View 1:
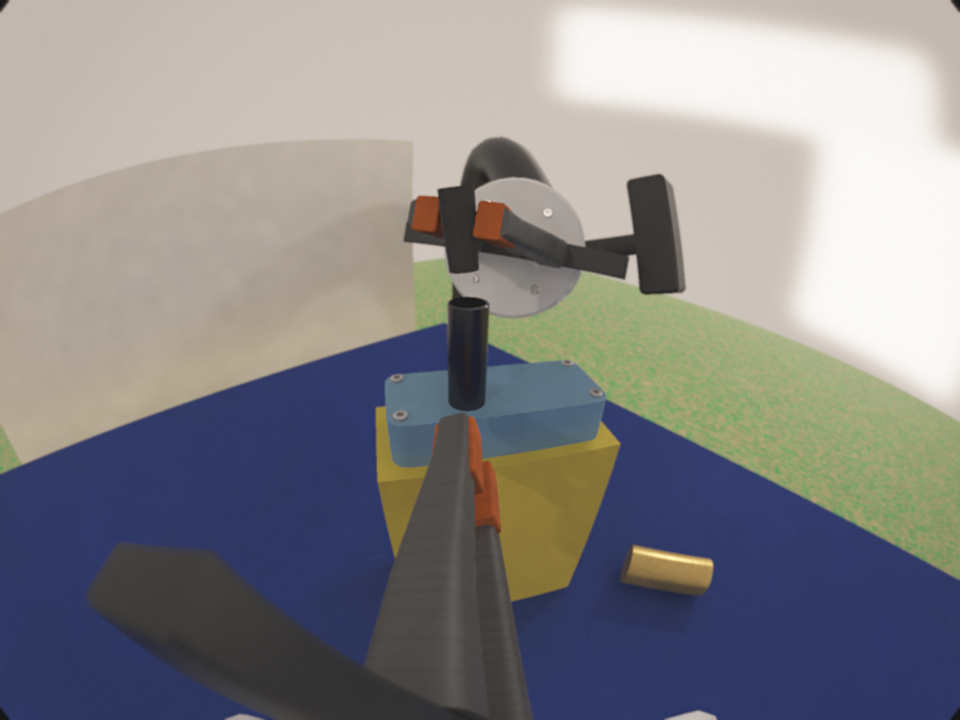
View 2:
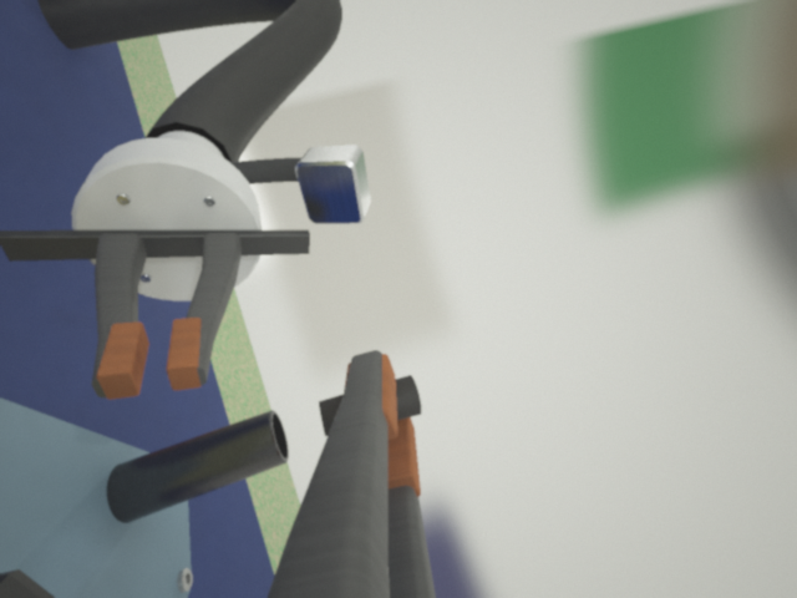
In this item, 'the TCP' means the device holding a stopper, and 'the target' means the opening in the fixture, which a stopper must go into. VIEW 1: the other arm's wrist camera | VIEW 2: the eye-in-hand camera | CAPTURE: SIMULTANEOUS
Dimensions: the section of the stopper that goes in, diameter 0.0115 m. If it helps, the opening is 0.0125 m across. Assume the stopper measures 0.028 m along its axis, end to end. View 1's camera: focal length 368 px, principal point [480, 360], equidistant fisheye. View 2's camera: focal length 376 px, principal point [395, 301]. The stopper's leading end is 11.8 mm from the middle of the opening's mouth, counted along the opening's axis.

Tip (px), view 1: [464, 270]
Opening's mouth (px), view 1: [468, 302]
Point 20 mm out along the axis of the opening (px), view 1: [469, 246]
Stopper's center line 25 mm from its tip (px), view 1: [456, 197]
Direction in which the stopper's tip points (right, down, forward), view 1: [0.09, 0.91, 0.41]
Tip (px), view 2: [321, 418]
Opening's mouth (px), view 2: [280, 435]
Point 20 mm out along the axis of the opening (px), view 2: [349, 410]
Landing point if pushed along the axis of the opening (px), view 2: [281, 433]
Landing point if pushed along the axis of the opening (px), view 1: [463, 303]

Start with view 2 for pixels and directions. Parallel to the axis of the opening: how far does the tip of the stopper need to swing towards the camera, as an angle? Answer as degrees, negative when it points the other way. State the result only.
-4

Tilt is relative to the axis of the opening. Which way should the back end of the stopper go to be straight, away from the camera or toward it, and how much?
Toward the camera, 4 degrees.

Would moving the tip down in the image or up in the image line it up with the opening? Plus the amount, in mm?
0 mm

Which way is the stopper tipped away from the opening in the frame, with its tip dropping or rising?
rising

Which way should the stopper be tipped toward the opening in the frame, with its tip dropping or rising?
dropping

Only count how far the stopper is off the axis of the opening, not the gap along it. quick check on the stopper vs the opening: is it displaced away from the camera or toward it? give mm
away from the camera, 2 mm

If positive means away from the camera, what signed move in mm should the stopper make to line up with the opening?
-2 mm
